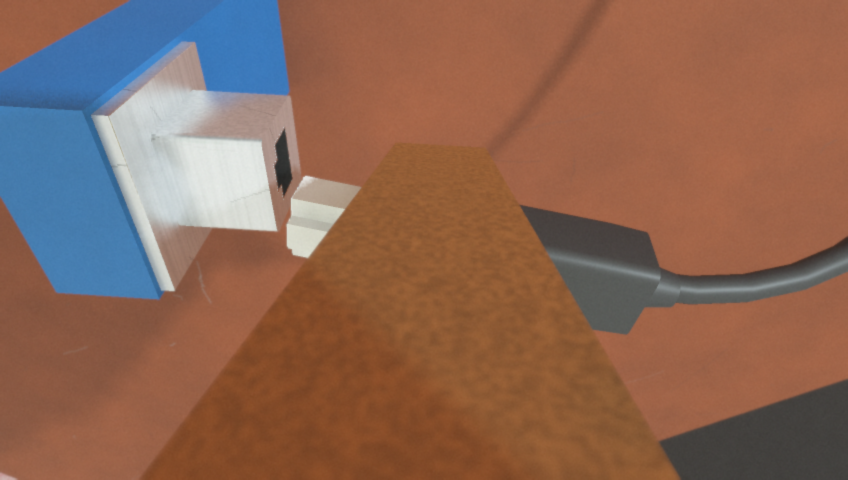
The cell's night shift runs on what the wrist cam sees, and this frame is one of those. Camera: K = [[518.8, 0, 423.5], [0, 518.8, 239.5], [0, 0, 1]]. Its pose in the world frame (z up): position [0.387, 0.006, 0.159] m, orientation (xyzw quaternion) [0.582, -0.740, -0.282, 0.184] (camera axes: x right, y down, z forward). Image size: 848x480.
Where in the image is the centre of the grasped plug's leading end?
(297, 215)
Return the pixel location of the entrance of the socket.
(284, 162)
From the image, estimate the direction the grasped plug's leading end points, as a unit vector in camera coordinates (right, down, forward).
[-0.98, -0.20, 0.01]
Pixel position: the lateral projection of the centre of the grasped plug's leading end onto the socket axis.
(328, 165)
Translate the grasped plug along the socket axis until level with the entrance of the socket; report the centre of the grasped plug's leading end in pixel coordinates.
(241, 212)
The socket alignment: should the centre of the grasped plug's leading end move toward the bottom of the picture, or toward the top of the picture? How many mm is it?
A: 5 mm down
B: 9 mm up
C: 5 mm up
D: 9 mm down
B
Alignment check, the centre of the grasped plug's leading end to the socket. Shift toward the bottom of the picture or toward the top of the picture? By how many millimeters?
Up, 9 mm
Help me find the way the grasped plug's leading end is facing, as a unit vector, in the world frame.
[0.40, 0.92, -0.08]
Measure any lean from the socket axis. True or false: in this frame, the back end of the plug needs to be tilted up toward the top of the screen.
True
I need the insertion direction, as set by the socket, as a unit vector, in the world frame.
[0.29, 0.96, 0.00]
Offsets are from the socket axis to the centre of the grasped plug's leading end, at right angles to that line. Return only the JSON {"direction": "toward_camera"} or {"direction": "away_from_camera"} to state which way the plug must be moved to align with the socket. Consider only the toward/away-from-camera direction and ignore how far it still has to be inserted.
{"direction": "away_from_camera"}
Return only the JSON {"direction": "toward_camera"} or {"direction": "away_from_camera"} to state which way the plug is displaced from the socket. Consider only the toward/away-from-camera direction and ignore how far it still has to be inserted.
{"direction": "toward_camera"}
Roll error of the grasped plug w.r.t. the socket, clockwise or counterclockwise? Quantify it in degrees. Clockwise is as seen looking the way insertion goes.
0°
